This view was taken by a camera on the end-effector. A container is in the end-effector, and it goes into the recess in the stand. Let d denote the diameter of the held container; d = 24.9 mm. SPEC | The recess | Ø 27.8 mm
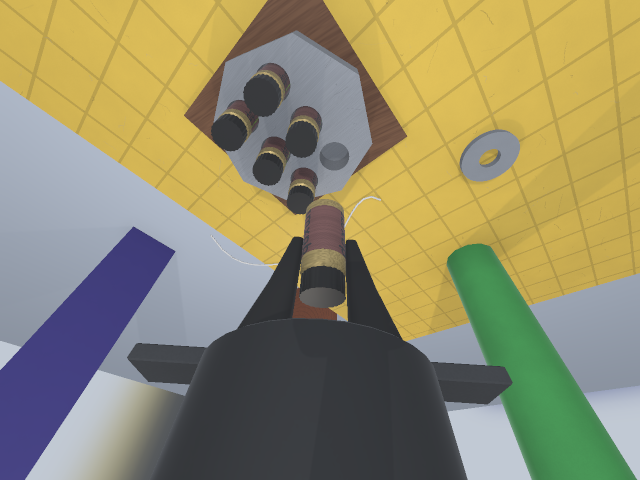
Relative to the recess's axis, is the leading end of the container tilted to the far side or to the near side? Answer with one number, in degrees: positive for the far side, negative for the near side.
-8

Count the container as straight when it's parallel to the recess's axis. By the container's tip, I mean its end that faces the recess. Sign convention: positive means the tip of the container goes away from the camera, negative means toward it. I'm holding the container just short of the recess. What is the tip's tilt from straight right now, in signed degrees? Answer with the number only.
-8

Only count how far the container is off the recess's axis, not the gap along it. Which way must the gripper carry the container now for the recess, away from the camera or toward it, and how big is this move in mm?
Away from the camera, 4.1 mm.

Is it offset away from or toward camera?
Toward

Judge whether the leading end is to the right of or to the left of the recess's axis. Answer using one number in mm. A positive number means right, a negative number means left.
-5.4

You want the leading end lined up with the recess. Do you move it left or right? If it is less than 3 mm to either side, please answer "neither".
Right

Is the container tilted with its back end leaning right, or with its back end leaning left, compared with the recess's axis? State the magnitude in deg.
1° right

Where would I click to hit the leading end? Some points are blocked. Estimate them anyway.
[325, 211]

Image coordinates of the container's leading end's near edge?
[325, 199]

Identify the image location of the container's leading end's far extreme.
[324, 221]

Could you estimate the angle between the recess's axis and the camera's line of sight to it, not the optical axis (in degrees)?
25

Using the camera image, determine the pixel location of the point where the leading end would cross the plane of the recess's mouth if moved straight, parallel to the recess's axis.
[328, 152]

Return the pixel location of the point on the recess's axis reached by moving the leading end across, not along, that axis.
[333, 216]
